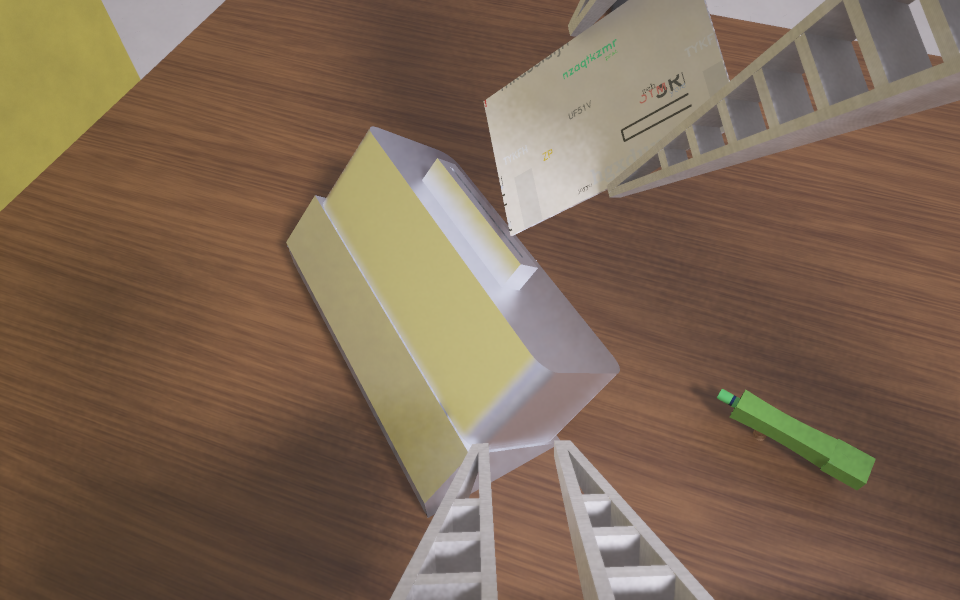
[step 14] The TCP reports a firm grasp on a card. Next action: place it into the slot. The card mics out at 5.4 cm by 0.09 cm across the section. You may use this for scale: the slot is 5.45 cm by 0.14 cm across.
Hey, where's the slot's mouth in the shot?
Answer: [485, 210]

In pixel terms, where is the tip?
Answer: [497, 167]

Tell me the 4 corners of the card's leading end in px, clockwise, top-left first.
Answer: [483, 104], [485, 105], [511, 232], [509, 232]

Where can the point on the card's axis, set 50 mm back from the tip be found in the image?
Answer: [610, 100]

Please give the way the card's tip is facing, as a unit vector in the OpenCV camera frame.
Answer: [-0.70, 0.29, 0.65]

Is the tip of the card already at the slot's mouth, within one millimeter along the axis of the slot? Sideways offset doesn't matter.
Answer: no

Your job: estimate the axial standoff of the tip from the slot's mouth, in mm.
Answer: 17.9 mm

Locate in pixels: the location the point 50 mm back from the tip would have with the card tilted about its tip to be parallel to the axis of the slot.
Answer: [584, 49]

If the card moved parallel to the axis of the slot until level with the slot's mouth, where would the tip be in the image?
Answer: [469, 204]

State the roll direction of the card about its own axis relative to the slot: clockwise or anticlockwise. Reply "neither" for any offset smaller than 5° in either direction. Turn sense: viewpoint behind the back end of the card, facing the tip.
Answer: neither

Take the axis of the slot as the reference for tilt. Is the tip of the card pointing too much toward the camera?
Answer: No

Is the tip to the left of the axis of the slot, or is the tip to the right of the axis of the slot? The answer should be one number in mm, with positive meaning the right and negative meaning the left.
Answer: -6.2

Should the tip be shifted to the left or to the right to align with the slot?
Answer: right

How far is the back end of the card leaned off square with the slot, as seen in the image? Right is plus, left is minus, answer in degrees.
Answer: 19°

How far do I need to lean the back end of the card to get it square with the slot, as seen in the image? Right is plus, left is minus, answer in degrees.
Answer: -19°

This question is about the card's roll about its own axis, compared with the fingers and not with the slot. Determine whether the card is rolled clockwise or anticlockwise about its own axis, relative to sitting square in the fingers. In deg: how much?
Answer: 0°

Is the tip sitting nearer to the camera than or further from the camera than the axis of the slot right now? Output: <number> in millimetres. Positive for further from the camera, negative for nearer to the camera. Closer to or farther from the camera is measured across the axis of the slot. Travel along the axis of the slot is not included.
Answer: -6.4

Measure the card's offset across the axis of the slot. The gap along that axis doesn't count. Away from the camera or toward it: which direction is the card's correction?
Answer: Away from the camera.
